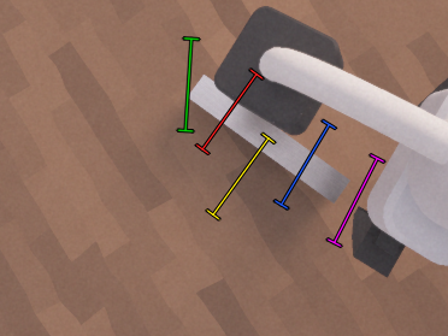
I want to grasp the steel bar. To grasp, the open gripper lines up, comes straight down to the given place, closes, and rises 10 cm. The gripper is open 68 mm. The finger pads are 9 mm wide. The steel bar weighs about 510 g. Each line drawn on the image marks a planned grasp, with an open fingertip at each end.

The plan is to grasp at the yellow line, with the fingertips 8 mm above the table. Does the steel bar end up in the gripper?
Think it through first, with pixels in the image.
Open fingertips: [213, 214] and [268, 138]
Way in: a finger hits the steel bar at [275, 140].
Answer: No
